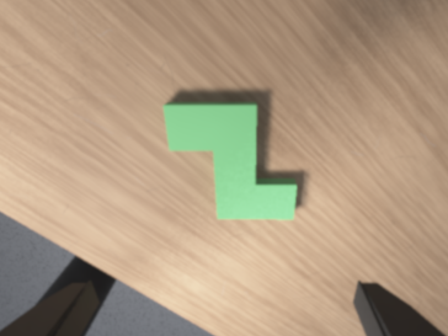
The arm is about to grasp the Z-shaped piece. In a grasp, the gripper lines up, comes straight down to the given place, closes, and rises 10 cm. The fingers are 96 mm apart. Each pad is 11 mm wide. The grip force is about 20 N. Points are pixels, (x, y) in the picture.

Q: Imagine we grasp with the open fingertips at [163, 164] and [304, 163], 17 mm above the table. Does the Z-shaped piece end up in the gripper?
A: No.
